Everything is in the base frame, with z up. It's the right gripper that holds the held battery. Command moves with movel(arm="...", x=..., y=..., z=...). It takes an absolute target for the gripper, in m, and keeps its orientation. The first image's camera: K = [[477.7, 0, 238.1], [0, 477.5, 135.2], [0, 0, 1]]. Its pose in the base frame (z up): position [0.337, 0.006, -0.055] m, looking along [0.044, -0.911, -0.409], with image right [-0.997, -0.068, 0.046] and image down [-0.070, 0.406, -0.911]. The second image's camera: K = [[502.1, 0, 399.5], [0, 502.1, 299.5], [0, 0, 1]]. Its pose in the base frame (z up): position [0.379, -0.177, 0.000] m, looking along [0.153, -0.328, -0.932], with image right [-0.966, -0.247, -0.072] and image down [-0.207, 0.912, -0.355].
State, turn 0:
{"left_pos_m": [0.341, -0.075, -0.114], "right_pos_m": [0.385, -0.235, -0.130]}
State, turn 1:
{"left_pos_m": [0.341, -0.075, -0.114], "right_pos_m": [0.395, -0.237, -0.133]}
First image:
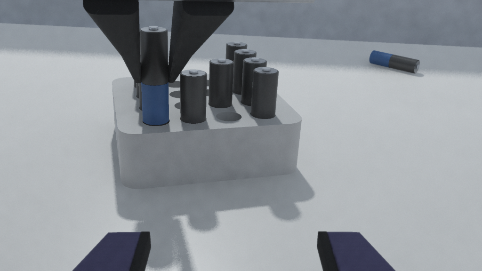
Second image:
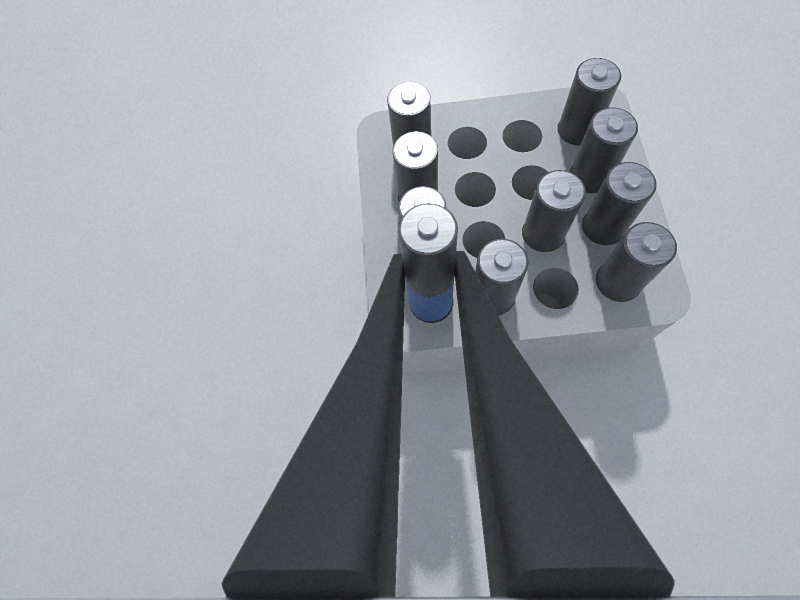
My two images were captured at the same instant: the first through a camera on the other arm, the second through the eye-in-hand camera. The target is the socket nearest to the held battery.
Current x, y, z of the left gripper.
[0.341, -0.075, -0.114]
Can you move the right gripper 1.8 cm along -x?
movel(arm="right", x=0.377, y=-0.237, z=-0.133)
